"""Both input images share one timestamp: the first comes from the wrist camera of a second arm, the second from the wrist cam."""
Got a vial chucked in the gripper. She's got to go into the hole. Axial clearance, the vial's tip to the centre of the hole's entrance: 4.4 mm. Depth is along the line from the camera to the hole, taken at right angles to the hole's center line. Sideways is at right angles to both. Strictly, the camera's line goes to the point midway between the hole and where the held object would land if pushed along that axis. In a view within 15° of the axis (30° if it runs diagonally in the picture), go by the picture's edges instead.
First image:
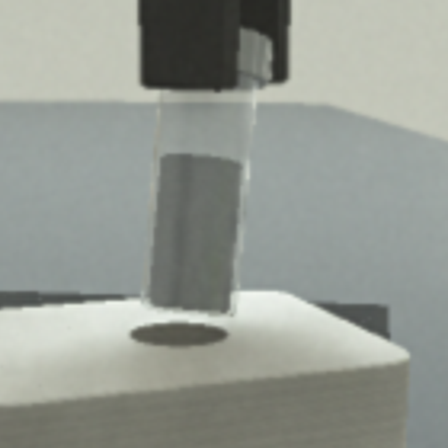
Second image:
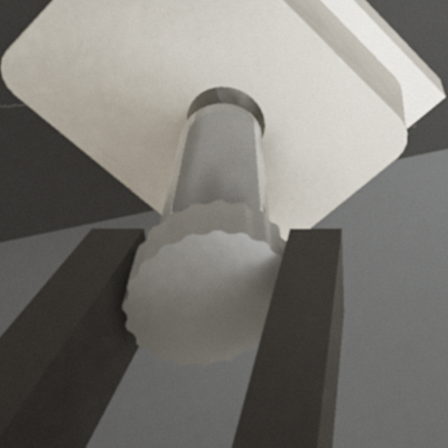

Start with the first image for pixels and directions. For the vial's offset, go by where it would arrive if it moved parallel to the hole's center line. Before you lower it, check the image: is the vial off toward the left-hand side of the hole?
No
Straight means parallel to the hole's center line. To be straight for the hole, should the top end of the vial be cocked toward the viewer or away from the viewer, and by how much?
Toward the viewer, 14°
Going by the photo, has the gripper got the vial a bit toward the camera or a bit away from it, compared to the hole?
A bit toward the camera, 0.8 mm.
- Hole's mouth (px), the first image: (178, 333)
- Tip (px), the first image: (188, 313)
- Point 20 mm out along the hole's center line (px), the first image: (178, 236)
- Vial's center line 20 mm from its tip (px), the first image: (197, 214)
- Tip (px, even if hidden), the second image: (221, 137)
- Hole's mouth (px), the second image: (226, 122)
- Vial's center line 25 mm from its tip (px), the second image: (218, 191)
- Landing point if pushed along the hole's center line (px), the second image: (226, 129)
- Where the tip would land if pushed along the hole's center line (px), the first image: (188, 334)
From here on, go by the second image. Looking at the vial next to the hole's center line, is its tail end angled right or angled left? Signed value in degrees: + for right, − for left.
12
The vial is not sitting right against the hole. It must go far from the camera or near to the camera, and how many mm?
Near to the camera, by 1.7 mm.
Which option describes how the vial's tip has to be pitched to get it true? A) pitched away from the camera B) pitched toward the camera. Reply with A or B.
B
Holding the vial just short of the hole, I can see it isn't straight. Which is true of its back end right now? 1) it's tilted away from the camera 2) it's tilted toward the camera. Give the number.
2
